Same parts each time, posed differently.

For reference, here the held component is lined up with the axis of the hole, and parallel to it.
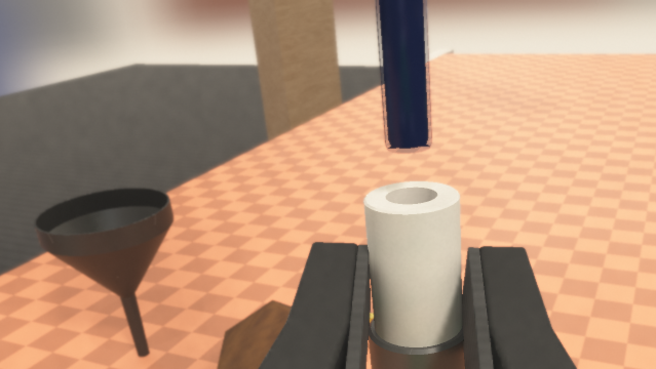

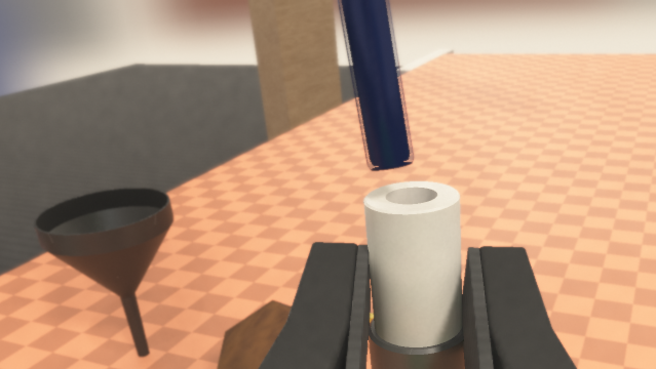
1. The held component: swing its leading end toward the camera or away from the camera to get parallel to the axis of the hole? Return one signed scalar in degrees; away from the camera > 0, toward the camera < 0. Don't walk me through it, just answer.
8
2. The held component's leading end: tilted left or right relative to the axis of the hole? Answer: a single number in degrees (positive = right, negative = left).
6
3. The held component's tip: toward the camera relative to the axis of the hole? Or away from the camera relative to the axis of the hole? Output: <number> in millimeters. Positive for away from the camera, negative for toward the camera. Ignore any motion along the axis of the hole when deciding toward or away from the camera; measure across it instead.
-2.5
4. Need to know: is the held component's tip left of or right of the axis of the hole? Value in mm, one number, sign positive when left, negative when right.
3.4
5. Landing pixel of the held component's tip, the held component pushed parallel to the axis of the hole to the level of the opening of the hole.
(393, 200)
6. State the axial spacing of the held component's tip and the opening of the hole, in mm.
6.8 mm

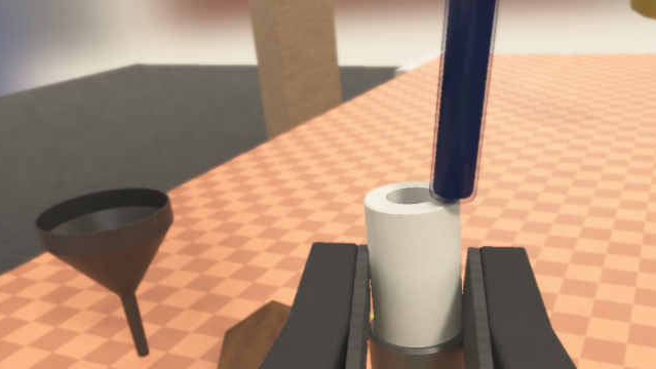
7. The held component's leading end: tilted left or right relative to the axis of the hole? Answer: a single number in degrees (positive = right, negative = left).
-7
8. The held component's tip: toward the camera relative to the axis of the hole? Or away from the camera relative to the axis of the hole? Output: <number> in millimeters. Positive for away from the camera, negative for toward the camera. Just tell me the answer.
-4.0
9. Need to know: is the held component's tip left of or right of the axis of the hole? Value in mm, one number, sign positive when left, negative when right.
-7.7
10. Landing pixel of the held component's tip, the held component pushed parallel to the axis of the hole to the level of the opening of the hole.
(452, 200)
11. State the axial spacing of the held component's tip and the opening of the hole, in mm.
0.6 mm

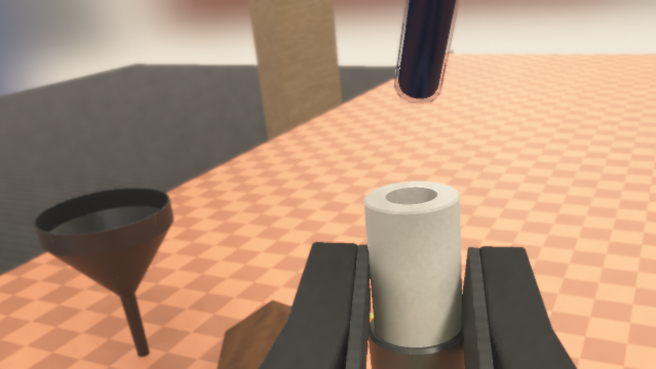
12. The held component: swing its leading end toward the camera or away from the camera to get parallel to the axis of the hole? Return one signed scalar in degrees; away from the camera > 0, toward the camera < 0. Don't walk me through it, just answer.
-29
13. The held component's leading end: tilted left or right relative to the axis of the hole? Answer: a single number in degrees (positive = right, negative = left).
-10
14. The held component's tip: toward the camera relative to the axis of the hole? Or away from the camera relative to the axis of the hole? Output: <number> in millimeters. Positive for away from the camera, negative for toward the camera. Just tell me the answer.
4.0
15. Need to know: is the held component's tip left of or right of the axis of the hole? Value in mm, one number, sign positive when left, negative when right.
-2.1
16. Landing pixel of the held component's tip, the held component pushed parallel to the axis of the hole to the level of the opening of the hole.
(421, 188)
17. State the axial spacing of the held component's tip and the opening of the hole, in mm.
19.2 mm

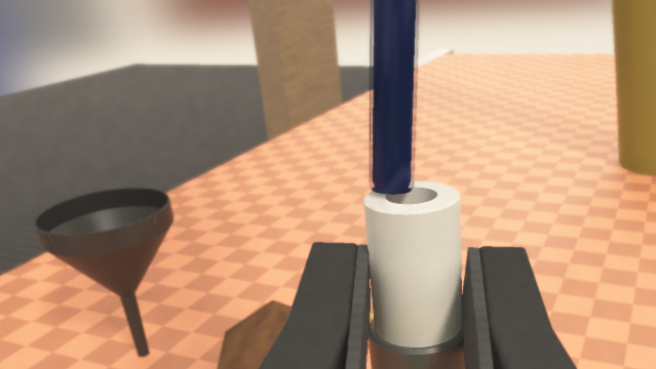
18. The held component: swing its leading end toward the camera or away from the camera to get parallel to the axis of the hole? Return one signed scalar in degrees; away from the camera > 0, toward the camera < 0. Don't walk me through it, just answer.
5
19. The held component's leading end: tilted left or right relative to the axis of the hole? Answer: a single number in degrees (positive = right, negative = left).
-5
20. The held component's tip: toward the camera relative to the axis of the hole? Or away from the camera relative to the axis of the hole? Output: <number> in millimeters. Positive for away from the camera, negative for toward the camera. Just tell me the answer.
2.5
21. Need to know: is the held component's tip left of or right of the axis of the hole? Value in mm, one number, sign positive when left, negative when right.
3.8
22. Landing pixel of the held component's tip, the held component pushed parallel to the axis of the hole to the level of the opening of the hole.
(391, 192)
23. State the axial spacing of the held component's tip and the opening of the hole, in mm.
0.6 mm

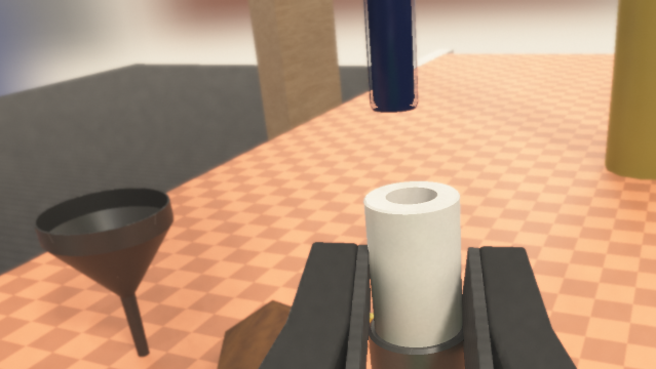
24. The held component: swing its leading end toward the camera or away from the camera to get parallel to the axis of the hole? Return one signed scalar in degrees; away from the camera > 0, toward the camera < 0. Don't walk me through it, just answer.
1
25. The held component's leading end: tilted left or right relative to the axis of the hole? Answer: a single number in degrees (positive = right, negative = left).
-1
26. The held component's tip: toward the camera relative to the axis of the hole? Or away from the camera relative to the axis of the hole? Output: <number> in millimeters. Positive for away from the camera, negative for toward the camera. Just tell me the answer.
0.1
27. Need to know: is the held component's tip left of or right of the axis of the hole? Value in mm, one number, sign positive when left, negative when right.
2.3
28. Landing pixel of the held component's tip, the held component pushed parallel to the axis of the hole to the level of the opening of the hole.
(399, 196)
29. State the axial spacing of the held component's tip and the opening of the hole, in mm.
16.8 mm

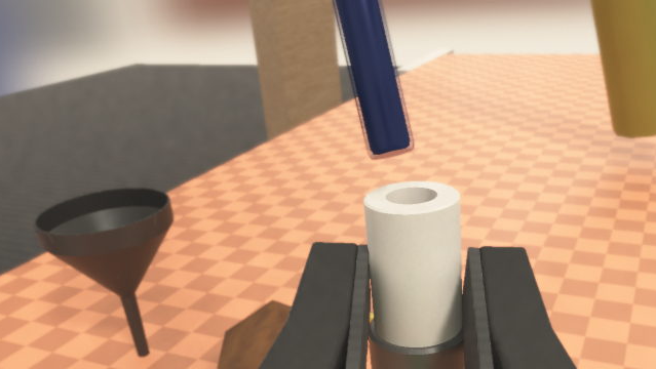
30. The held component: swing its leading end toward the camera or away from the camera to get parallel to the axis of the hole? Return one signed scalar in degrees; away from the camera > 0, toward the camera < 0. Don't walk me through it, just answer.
22
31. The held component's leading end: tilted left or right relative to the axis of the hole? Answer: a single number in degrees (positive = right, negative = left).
10
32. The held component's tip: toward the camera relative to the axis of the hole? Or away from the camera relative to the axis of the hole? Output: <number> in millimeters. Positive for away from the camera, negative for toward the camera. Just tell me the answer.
-2.4
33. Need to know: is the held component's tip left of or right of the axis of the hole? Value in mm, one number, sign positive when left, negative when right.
3.1
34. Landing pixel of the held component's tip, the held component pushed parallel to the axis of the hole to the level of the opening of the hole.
(395, 200)
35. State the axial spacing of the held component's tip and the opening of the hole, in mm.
9.0 mm

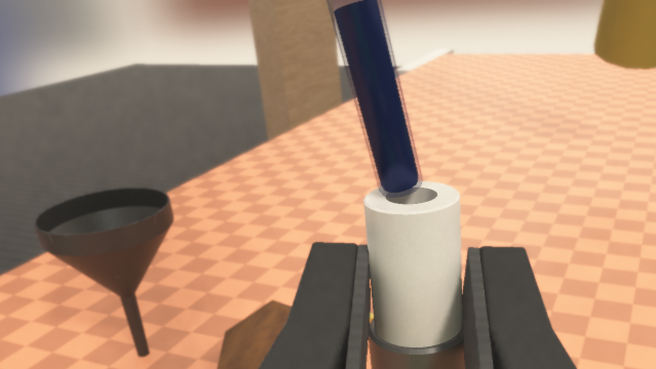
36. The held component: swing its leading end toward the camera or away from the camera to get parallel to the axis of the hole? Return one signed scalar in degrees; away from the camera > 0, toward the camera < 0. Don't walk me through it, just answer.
-7
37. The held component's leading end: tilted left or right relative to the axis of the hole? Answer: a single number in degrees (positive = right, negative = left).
10
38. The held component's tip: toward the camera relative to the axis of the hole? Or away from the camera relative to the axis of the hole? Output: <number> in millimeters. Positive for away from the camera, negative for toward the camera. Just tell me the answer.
2.1
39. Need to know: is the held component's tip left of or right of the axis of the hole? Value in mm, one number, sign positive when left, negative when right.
1.8
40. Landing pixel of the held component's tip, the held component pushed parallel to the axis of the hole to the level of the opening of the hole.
(401, 192)
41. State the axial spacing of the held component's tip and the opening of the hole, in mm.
1.0 mm
